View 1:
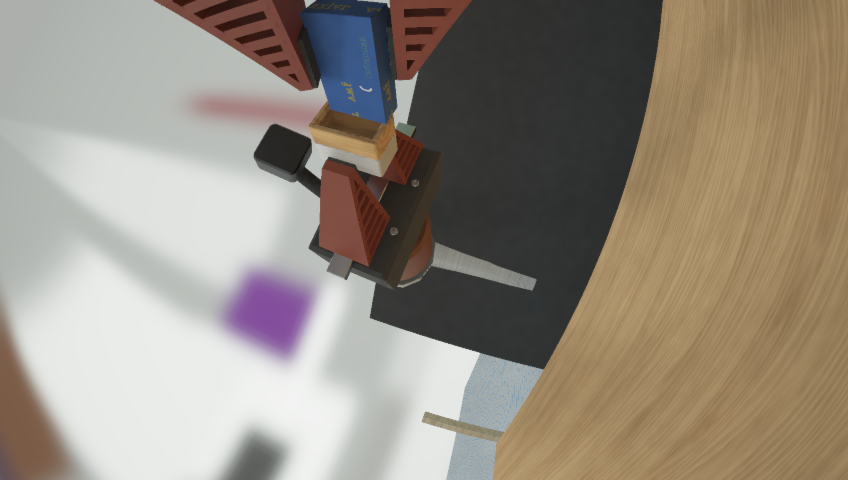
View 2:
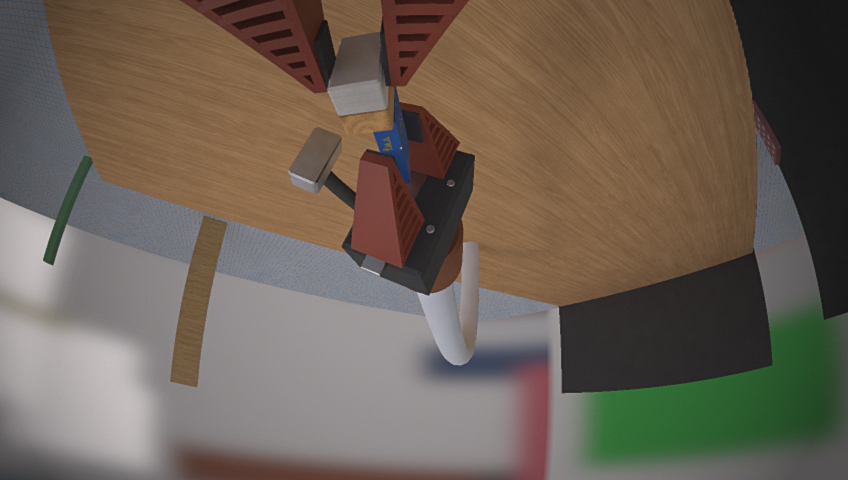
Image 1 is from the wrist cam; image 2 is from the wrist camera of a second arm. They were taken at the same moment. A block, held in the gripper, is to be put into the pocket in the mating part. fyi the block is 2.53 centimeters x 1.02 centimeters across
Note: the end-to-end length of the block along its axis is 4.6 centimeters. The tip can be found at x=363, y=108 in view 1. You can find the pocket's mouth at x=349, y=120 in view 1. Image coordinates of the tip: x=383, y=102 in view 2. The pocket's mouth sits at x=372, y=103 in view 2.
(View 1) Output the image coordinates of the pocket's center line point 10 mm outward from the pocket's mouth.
x=344, y=103
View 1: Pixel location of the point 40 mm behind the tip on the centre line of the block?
x=345, y=23
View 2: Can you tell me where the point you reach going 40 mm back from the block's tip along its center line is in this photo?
x=398, y=157
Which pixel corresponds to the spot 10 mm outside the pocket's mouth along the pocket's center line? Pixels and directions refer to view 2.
x=377, y=120
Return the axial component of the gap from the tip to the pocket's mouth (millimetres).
6 mm
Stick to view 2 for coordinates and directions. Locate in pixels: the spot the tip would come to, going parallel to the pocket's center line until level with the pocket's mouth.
x=380, y=92
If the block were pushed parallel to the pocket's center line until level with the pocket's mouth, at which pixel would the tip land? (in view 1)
x=365, y=118
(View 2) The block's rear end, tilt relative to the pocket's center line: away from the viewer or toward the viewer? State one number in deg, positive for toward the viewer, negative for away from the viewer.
0
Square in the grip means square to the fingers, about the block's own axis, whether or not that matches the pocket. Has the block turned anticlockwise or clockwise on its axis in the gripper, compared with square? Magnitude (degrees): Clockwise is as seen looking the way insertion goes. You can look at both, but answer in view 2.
clockwise, 26 degrees
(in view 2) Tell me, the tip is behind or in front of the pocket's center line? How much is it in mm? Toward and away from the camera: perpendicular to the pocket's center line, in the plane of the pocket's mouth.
behind, 5 mm
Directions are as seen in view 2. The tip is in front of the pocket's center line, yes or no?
no
